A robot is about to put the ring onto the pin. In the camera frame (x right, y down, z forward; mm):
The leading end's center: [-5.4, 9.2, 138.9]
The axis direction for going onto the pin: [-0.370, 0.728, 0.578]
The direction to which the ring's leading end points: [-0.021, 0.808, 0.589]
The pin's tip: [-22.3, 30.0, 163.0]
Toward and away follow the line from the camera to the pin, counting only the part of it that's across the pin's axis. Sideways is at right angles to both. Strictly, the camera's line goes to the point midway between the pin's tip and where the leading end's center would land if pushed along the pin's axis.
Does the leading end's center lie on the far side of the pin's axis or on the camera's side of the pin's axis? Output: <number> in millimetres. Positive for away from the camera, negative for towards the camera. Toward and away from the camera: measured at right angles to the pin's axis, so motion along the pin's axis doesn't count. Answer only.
-4.8
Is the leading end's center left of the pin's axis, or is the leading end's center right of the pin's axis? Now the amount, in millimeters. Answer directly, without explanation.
right, 5.5 mm
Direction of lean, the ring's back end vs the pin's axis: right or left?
left
